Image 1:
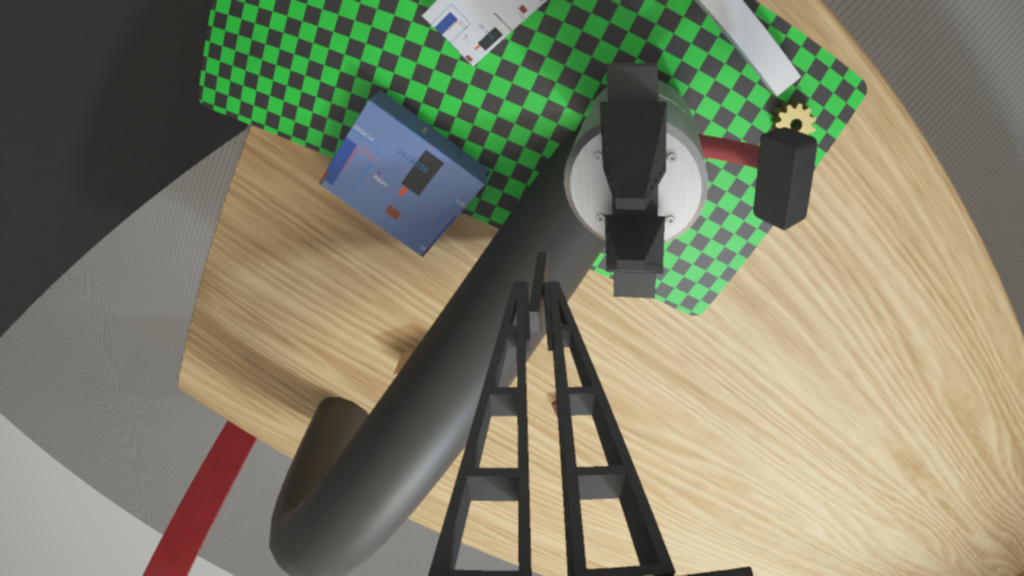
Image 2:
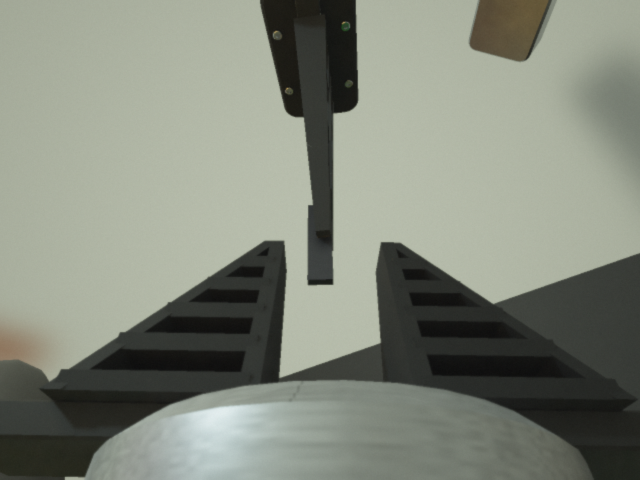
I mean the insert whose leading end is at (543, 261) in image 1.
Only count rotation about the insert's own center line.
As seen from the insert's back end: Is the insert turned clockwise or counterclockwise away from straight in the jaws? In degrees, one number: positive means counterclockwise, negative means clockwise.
5
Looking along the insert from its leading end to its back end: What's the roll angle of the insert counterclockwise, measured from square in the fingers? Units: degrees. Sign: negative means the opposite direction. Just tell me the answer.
-5
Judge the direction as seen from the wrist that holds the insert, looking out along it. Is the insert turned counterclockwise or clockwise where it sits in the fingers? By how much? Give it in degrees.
5 degrees counterclockwise
